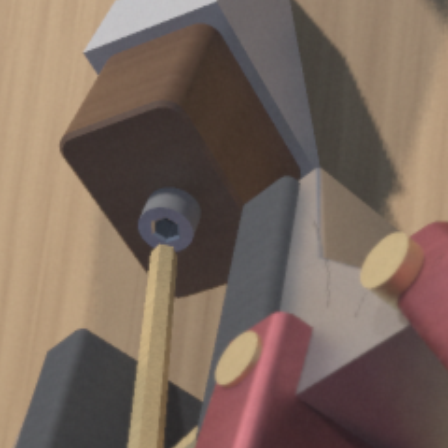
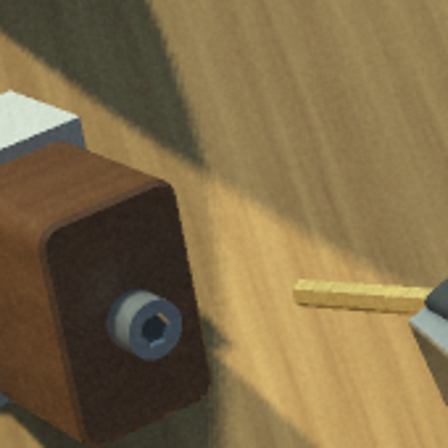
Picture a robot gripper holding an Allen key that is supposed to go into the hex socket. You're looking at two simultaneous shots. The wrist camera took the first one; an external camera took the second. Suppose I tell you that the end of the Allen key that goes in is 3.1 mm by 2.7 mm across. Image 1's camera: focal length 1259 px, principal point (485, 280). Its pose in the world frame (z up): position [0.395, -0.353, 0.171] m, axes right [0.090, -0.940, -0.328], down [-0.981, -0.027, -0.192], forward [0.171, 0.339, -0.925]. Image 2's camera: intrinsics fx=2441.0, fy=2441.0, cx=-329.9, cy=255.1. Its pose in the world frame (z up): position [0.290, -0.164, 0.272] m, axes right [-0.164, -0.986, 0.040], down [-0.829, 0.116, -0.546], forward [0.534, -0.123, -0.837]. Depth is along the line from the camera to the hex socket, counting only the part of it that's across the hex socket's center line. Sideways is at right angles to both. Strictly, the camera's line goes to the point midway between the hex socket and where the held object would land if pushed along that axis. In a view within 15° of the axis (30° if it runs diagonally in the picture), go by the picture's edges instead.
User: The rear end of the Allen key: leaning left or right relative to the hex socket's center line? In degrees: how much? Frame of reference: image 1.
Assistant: right, 7 degrees
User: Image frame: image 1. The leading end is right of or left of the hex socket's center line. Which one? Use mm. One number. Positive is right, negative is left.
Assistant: 1.0
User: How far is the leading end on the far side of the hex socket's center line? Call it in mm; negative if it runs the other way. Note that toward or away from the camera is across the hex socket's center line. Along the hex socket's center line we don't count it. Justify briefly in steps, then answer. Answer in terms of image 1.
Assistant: Image 1: leading end at (164, 254), hex socket at (165, 229)
Image 2: leading end at (299, 292), hex socket at (155, 329)
Let g be the gap along the axis, d the offset away from image 1's camera, and s the offset to the right in image 1
s ≈ 1.0 mm
In image 1 it looks 2.8 mm out along the axis: 0.63 g + 0.77 d = 2.8
In image 2 it looks -10.8 mm across the axis (down is positive): 1.0 d + 0.07 s = -10.8
Solving: g = 17.7 mm, d = -10.9 mm
Final answer: -10.9
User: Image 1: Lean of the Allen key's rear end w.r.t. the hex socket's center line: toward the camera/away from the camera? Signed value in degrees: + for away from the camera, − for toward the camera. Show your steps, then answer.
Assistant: Leading end at (164, 254)
30 mm back along its center line: (151, 384)
If it were straight, that would be at (90, 435)
The difference has a component of 58.1 px toward the camera
At about 6.99 px/mm, that's 58.1 / 6.99 = 8.3 mm
Its rear end leans asin(8.3 / 30) = 16° that way, so its leading end points away from the camera
Final answer: -16
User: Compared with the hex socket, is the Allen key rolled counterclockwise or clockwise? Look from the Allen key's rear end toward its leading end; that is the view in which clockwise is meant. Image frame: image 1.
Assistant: counterclockwise
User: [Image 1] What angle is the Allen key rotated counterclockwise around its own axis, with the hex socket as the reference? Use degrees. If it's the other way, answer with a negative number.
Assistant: 18
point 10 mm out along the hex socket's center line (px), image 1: (146, 275)
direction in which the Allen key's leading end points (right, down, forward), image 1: [-0.18, -0.44, 0.88]
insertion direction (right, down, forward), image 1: [0.05, -0.62, 0.79]
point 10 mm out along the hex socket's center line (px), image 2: (204, 354)
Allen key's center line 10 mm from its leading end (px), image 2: (374, 298)
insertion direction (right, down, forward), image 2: [-0.38, -0.25, 0.89]
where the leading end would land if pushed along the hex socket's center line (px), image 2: (207, 253)
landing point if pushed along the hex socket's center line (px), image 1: (197, 173)
